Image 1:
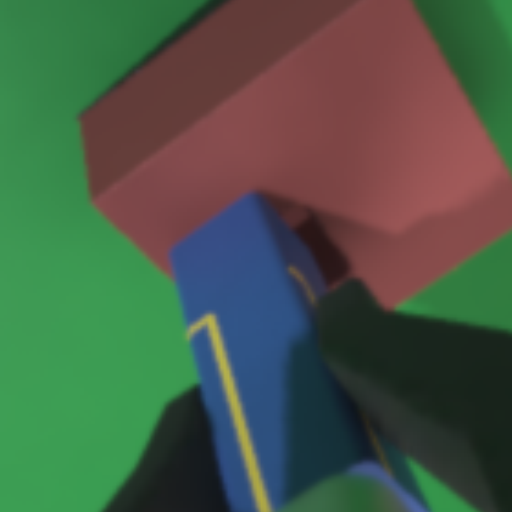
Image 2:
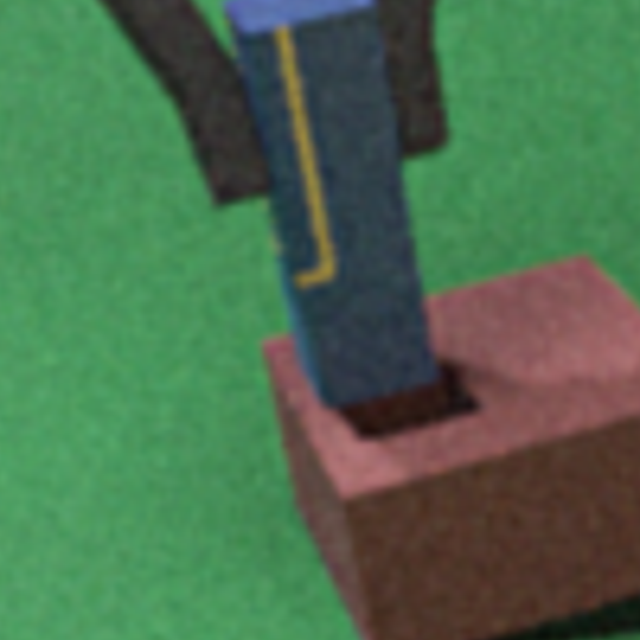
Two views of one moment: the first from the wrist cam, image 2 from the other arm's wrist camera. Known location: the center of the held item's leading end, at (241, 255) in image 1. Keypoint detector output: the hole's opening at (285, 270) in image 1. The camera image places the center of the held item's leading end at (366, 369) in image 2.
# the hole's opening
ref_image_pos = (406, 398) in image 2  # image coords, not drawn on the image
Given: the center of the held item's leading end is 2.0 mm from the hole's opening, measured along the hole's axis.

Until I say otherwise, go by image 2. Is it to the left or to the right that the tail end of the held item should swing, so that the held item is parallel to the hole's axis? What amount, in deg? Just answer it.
0.0 degrees
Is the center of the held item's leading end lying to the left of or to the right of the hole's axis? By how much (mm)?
left, 5.9 mm
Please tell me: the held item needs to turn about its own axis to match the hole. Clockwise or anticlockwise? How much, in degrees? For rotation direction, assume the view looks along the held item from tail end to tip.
0.0 degrees
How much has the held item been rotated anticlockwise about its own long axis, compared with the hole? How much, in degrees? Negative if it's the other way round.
0.0
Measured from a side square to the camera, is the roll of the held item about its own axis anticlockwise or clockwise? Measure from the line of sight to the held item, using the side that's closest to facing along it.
anticlockwise
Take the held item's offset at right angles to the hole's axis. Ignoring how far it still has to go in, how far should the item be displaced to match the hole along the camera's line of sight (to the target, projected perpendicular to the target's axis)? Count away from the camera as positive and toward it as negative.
-9.6 mm
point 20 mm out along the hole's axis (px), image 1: (311, 332)
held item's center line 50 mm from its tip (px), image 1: (308, 442)
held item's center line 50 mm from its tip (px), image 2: (316, 103)
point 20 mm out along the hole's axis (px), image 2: (387, 295)
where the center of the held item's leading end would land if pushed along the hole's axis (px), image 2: (368, 379)
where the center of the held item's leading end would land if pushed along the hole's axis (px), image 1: (239, 249)
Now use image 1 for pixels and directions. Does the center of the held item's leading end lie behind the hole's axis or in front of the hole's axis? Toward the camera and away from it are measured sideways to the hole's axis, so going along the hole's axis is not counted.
in front
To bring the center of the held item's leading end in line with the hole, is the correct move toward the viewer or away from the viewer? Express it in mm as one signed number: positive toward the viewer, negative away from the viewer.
-8.8
